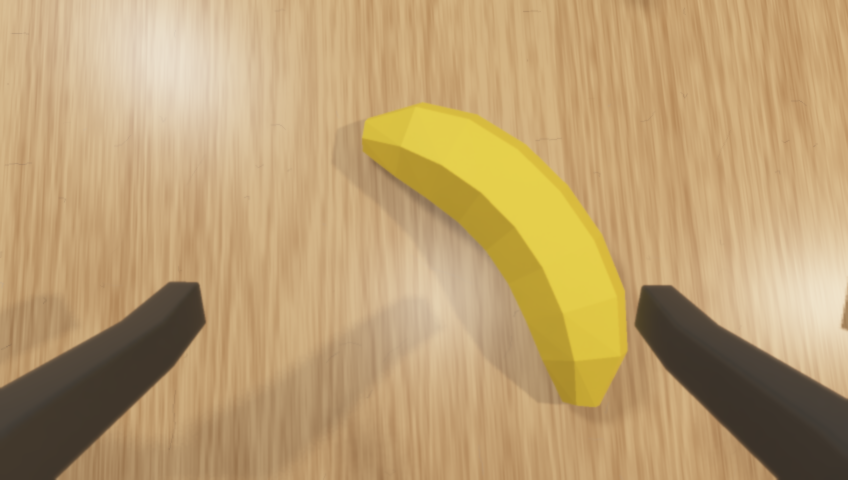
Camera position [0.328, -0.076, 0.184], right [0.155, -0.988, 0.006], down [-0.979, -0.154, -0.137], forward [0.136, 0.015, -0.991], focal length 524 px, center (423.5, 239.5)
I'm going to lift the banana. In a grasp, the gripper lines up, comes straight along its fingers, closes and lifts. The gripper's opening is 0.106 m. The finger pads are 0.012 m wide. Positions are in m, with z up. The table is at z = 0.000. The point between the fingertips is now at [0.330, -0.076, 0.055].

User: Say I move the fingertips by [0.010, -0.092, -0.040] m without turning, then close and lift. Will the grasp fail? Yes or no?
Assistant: Yes

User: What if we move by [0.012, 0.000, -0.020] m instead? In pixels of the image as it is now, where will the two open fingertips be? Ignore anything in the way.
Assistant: [240, 262] and [613, 265]

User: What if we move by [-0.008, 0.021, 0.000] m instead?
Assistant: [109, 324] and [548, 327]

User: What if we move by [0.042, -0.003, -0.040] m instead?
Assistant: [288, 179] and [610, 182]
